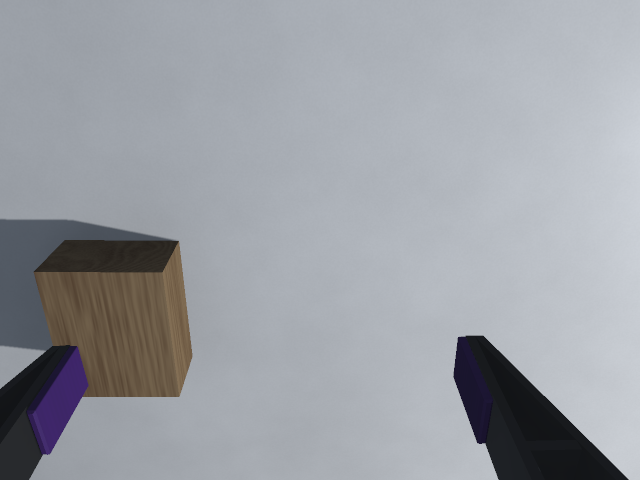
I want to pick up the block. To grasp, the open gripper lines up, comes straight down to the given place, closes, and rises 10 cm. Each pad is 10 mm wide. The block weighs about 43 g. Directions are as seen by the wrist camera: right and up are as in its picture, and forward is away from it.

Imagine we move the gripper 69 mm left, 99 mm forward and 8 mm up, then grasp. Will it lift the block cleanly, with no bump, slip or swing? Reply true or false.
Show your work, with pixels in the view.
Open fingertips: (21, 282) and (208, 277)
Their height above the table: 17 mm
Way in: clear.
The fingers overlap it by 9 mm from their tips.
Width at the pads: 46 mm
Once gripped, the pads press on it head-on.
Weight: about 43 g
Center of mass: (122, 319), 21 mm horizontally from the middle of where it's gripped
The pads can hold that.
Answer: true
